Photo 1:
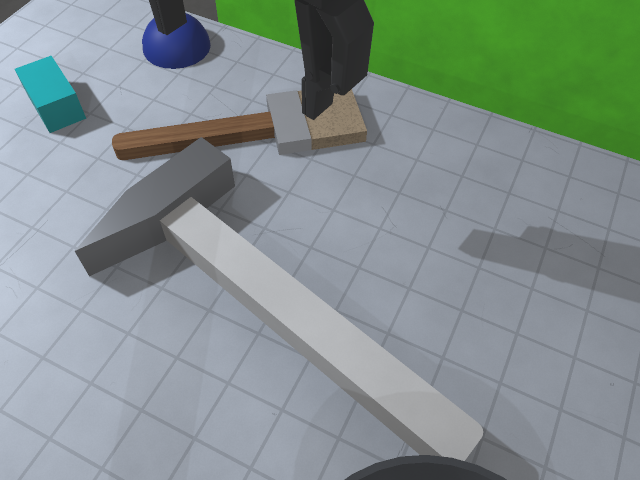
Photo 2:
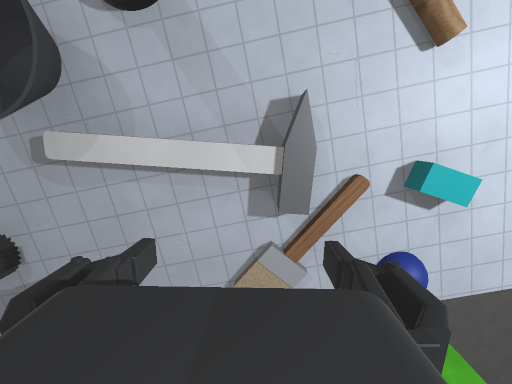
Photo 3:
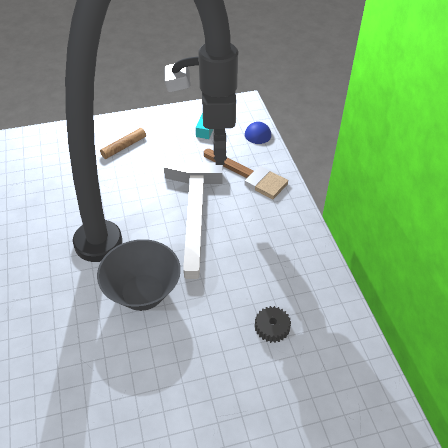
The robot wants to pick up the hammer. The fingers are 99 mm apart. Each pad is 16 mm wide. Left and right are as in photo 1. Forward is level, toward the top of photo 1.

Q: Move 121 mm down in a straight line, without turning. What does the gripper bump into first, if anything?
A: The hammer
